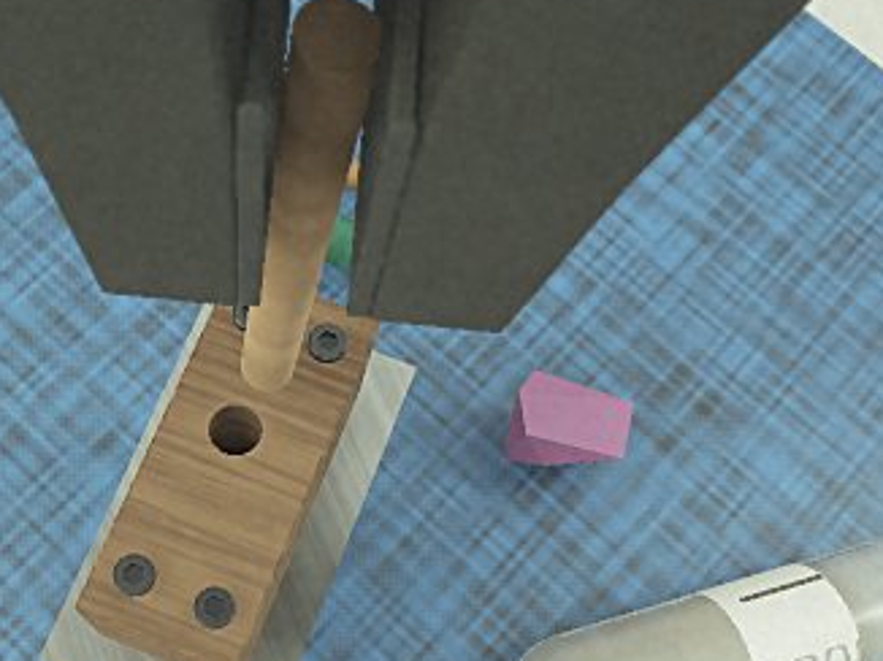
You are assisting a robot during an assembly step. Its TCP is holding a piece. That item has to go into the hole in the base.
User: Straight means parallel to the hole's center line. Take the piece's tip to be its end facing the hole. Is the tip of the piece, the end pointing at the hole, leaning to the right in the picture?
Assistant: No
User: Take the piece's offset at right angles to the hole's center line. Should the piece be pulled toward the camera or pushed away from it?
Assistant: pulled
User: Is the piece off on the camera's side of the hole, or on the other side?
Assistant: the other side
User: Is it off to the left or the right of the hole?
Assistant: right
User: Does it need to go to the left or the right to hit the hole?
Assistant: left
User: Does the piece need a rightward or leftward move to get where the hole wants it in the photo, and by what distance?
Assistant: Leftward, 3 mm
